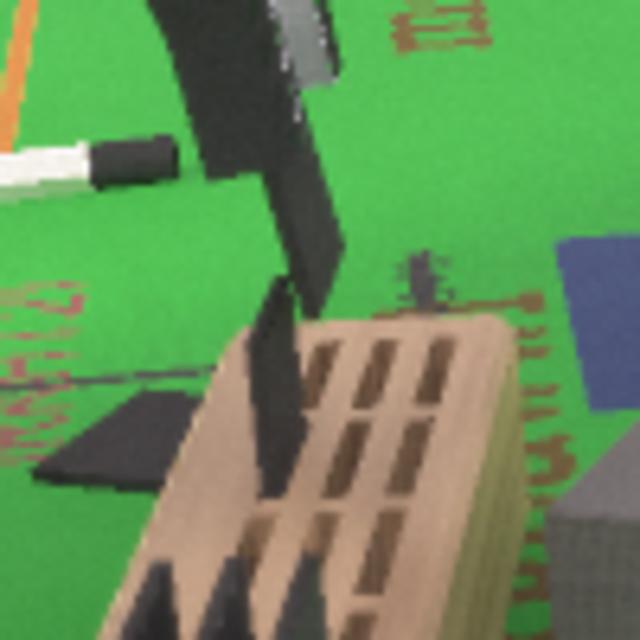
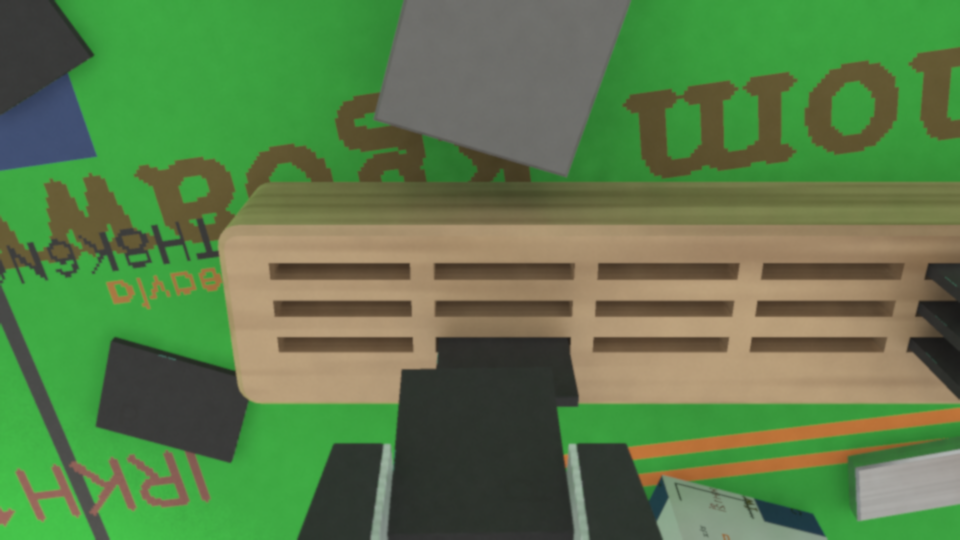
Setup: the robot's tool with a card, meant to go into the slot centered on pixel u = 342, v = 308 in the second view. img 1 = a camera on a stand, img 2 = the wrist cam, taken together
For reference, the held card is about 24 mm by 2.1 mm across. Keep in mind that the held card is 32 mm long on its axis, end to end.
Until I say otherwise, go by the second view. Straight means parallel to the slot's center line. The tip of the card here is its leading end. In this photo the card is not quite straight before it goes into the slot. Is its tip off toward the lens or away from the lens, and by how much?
Toward the lens, 10°

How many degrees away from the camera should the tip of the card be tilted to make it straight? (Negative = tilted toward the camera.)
10°

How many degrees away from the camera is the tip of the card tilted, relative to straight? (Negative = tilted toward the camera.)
-10°

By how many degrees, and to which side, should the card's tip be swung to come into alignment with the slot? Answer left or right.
3 degrees, right

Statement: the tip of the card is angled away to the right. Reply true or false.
false

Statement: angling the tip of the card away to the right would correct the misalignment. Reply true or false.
true

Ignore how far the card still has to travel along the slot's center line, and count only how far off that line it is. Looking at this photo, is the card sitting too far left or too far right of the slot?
It's sitting too far right.

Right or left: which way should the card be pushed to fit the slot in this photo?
It should be pushed to the left.
